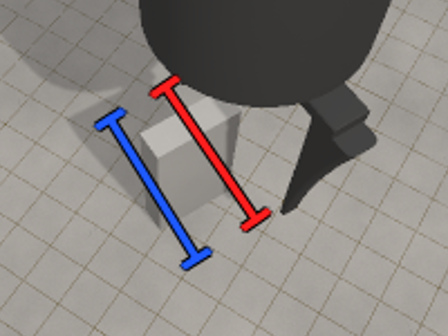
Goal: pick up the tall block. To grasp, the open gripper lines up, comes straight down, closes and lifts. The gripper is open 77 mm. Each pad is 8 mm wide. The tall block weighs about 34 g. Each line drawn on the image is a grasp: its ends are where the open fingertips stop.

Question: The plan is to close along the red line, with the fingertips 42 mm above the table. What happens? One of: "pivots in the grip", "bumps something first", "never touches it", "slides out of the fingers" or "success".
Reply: success
